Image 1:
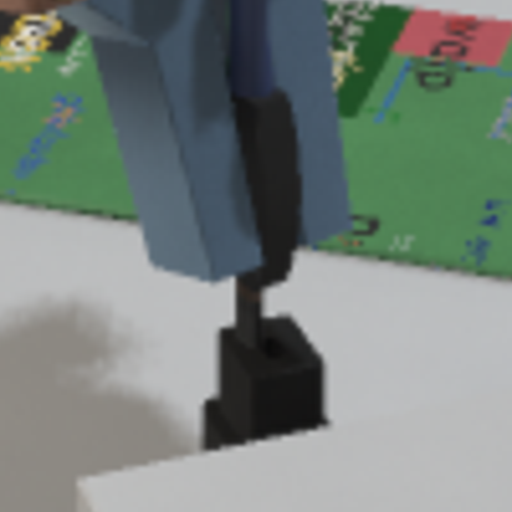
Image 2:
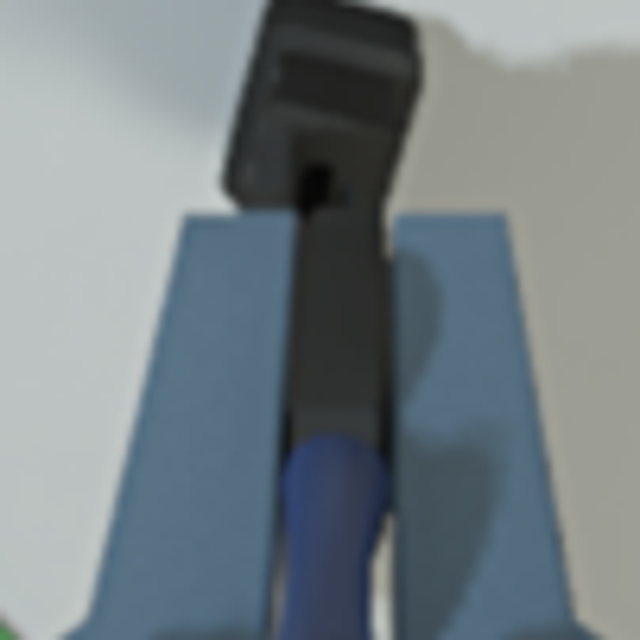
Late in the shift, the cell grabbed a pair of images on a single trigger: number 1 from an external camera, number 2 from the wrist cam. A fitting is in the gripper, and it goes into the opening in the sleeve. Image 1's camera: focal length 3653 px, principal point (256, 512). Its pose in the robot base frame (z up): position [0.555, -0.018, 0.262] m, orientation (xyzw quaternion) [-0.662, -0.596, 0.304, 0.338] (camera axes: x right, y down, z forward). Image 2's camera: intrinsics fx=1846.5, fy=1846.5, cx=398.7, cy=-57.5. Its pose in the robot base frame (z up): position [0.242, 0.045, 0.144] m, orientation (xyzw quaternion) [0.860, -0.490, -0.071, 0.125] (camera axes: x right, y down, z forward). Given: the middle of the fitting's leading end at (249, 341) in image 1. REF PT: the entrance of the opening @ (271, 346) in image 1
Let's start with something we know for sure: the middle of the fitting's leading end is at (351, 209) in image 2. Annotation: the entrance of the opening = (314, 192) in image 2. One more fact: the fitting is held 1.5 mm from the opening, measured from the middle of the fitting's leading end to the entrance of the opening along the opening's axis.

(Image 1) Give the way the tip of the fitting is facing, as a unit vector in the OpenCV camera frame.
[0.00, 0.81, 0.59]
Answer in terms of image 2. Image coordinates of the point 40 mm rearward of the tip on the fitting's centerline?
(332, 544)
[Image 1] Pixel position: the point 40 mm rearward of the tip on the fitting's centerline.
(249, 44)
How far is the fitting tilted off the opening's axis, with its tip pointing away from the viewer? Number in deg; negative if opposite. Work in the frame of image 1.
0
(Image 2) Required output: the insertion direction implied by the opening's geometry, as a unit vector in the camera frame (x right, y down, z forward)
[0.00, -0.28, 0.96]
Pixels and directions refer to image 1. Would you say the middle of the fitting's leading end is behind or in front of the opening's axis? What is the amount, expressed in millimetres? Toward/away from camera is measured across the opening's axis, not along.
In front, 1.1 mm
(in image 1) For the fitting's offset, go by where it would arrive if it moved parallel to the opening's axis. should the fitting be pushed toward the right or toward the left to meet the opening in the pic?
toward the right
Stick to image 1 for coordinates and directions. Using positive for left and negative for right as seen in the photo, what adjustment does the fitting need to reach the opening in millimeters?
-2.6 mm
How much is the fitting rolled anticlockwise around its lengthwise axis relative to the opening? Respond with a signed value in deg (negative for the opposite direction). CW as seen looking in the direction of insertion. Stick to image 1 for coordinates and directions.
15
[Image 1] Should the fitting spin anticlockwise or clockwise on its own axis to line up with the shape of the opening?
Clockwise
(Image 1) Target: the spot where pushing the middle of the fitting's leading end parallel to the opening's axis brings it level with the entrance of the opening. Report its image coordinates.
(249, 351)
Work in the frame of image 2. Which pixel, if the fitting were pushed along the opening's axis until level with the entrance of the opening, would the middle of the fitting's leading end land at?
(352, 200)
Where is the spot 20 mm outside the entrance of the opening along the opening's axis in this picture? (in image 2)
(299, 326)
